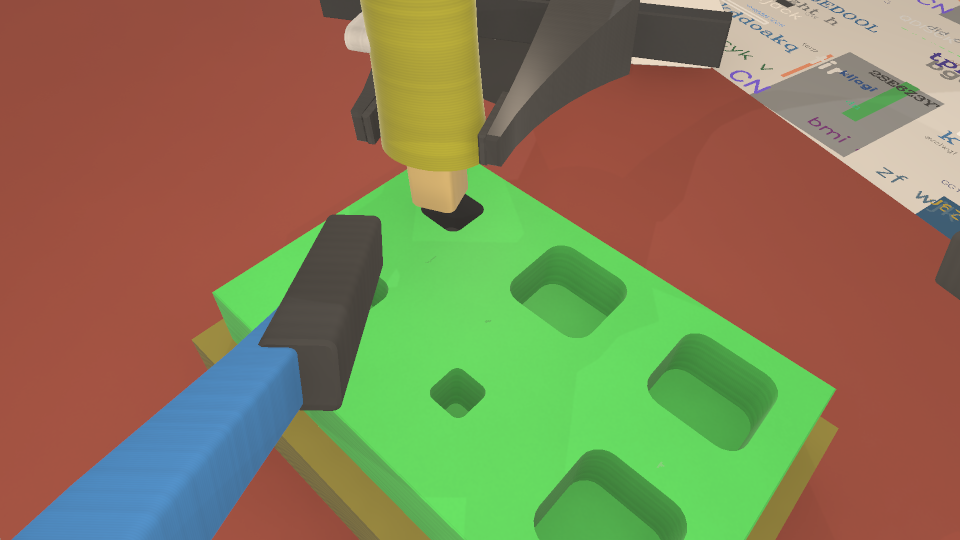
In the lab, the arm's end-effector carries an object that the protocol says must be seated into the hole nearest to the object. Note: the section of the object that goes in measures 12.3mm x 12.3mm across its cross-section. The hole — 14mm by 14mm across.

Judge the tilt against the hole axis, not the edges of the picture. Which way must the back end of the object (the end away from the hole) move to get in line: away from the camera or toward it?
Toward it
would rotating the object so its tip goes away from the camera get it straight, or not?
yes
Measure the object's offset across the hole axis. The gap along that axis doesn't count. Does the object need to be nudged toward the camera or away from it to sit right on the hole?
Away from it
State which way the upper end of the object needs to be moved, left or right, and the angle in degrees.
Right, 5.4 degrees
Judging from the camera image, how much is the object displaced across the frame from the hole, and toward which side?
3.2 mm toward the left
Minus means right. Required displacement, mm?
-3.2 mm
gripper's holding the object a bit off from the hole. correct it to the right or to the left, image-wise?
to the right
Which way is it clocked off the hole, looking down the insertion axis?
Counterclockwise
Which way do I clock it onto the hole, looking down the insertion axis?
Clockwise
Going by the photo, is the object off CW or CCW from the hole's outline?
It's off 21.1° CCW.
